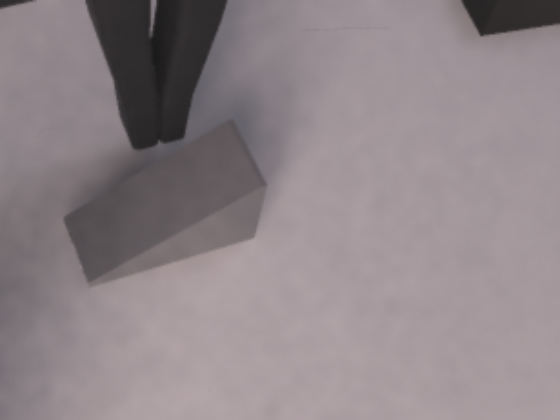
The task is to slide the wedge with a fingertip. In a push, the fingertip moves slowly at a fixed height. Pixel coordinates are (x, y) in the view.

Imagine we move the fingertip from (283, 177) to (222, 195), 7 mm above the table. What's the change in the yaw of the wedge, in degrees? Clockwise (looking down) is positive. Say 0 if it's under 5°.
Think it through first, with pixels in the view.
In the view, it goes mostly left.
The center of mass is at (182, 205). Projected to the push's height, it's at (182, 212).
The push's line passes through the center of mass.
Pushing left, through the center of mass, slides it with almost no turn.
Answer: 0
